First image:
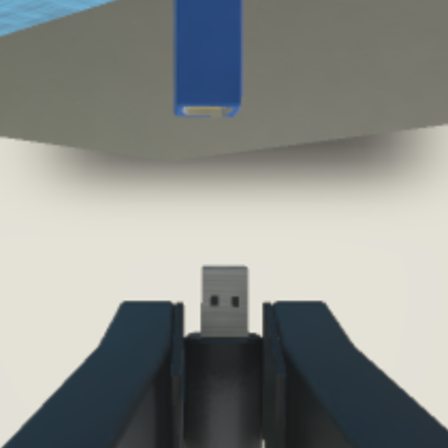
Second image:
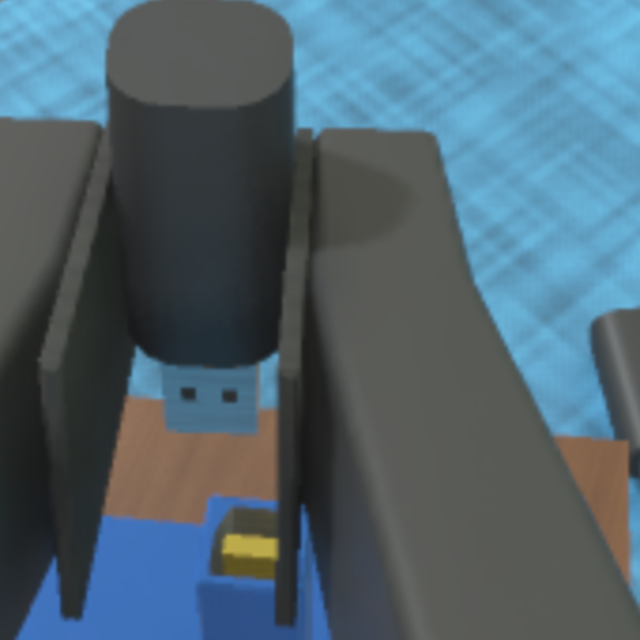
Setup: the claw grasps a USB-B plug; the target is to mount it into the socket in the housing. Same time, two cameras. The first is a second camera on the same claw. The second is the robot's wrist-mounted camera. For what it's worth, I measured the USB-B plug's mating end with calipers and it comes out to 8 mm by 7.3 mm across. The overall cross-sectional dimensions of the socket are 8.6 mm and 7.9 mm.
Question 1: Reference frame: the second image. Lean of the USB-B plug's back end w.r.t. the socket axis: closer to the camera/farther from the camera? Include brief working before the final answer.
Tip at [214, 401]
30 mm back along its center line: [204, 161]
If it were straight, that would be at [198, 186]
The difference has a component of 24.9 px farther from the camera
At about 10.13 px/mm, that's 24.9 / 10.13 = 2.5 mm
Its back end leans asin(2.5 / 30) = 5° that way, so its tip points closer to the camera
Answer: farther

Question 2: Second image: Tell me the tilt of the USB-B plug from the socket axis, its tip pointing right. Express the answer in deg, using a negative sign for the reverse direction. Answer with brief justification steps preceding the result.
Tip at [214, 401]
30 mm back along its center line: [204, 161]
If it were straight, that would be at [198, 186]
The difference has a component of 6.9 px right
At about 13.29 px/mm, that's 6.9 / 13.29 = 0.5 mm
Its back end leans asin(0.5 / 30) = 1° that way, so its tip points left
Answer: -1

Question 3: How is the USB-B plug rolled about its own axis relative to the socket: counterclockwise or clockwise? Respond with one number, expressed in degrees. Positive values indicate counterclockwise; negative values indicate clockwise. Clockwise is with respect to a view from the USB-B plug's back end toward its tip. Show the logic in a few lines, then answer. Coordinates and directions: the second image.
Across its tip, its midline runs from [169, 399] to [259, 402]
Matched to the socket, that would run from [170, 397] to [259, 405]
So it's rolled about 4° counterclockwise
Answer: 4
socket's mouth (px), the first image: [207, 111]
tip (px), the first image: [224, 266]
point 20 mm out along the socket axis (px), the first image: [206, 227]
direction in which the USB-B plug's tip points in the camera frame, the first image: [0.01, -1.00, -0.08]
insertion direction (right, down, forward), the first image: [0.00, -1.00, 0.00]
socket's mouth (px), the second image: [255, 542]
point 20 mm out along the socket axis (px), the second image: [250, 440]
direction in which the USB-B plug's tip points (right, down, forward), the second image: [-0.03, 0.70, 0.72]
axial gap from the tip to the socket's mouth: 26.7 mm
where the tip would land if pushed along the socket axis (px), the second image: [225, 543]
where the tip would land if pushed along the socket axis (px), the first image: [224, 111]

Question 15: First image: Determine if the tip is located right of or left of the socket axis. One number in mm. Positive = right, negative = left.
3.0

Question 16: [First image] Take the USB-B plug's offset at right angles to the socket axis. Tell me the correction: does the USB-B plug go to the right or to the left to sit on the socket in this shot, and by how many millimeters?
To the left, 3.0 millimeters
